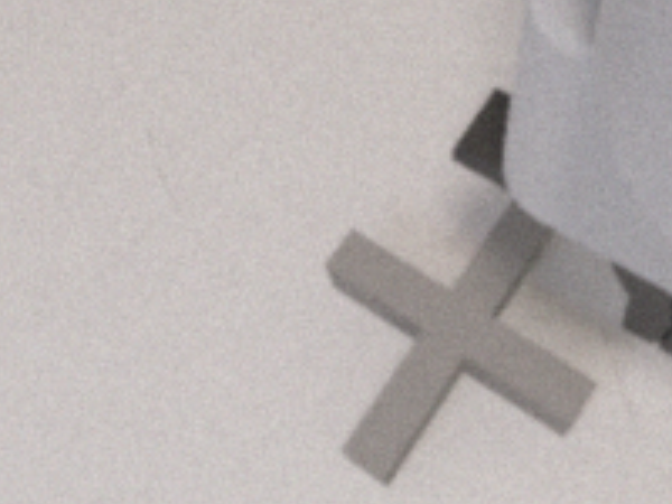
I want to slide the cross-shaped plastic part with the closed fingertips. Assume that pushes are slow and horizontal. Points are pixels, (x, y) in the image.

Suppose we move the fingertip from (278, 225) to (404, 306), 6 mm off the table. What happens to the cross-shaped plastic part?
It slides along with almost no turn.
